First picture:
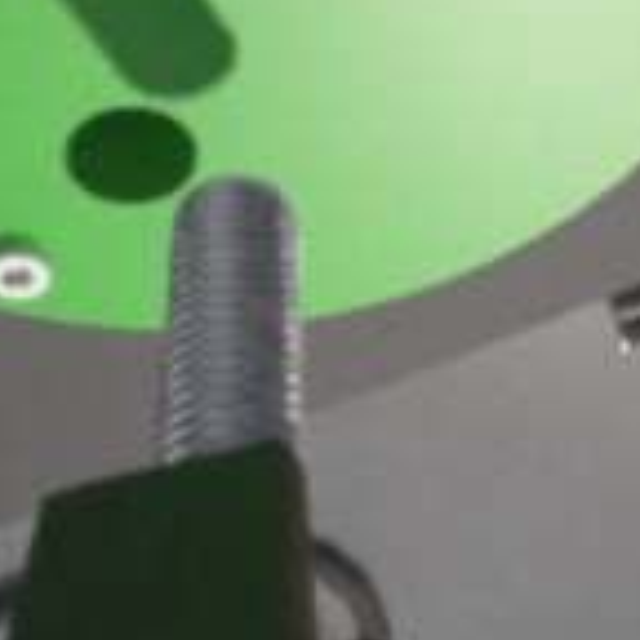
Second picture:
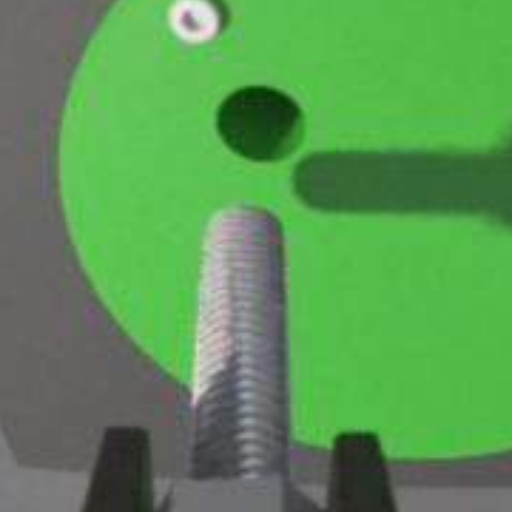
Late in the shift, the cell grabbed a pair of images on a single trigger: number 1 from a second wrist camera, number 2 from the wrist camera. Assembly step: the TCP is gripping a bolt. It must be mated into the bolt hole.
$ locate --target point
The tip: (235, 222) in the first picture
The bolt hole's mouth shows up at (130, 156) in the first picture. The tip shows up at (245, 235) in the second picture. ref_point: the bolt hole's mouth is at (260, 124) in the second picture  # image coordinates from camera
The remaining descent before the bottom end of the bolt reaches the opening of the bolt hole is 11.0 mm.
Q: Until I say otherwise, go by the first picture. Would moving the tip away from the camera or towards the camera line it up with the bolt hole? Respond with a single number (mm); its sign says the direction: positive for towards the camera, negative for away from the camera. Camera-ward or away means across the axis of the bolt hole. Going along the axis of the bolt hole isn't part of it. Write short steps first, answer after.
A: The first picture: tip at (235, 222), bolt hole at (130, 156)
The second picture: tip at (245, 235), bolt hole at (260, 124)
Let g be the gap along the axis, d the offset away from the first picture's camera, and s the offset to the right in the first picture
s ≈ 8.2 mm
In the first picture it looks 5.1 mm out along the axis: 0.69 g + 0.73 d - 0.03 s = 5.1
In the second picture it looks 1.7 mm across the axis (right is positive): -0.99 d - 0.16 s = 1.7
Solving: g = 11.0 mm, d = -3.0 mm
Answer: -3.0

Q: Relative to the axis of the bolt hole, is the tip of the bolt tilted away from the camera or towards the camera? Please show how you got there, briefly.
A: If it were straight, the bolt would be seen about 46° from end-on
It's seen about 38° from end-on
Its back end leans 46 - 38 = 8° towards the camera, so its tip points away from the camera
Answer: Away

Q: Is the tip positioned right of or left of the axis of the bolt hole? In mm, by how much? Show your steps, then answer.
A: Tip at (235, 222), bolt hole at (130, 156)
Gap along the axis ≈ 11.0 mm
Pushed straight in, it lands at (228, 126)
Its miss has a component of 98.4 px right
Scale that way ≈ 12.07 px/mm
Offset = 98.4 / 12.07 = 8.2 mm
Answer: Right, 8.2 mm

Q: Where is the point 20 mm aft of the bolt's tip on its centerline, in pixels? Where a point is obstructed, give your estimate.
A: (230, 407)

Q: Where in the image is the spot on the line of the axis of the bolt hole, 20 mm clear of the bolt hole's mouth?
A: (132, 341)

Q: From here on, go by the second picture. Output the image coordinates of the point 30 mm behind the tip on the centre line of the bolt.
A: (241, 425)

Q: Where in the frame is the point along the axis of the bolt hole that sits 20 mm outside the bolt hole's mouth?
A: (233, 224)

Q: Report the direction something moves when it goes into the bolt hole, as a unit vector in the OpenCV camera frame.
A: [0.16, -0.60, 0.78]

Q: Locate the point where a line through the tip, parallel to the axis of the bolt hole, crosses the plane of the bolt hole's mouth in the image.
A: (258, 181)
